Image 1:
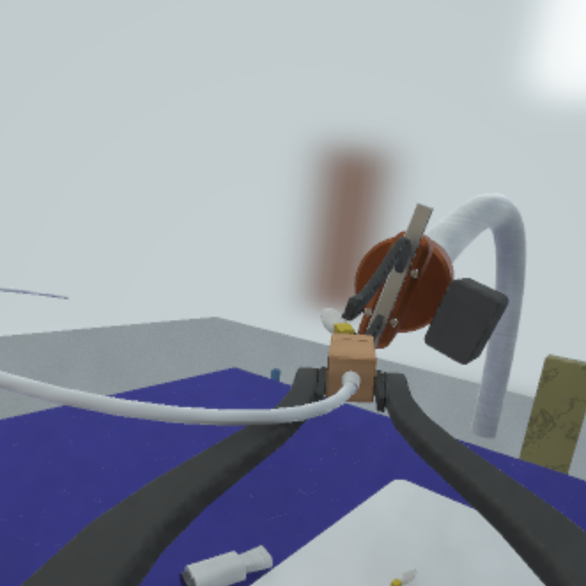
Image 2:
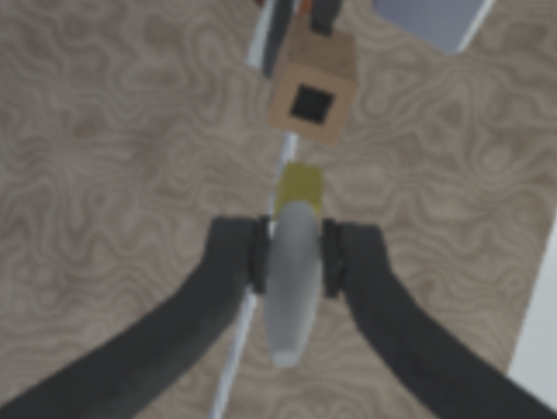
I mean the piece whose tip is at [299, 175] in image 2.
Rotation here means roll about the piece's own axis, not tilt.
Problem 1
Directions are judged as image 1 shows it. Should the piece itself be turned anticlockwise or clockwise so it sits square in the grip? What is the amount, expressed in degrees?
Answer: clockwise, 15°
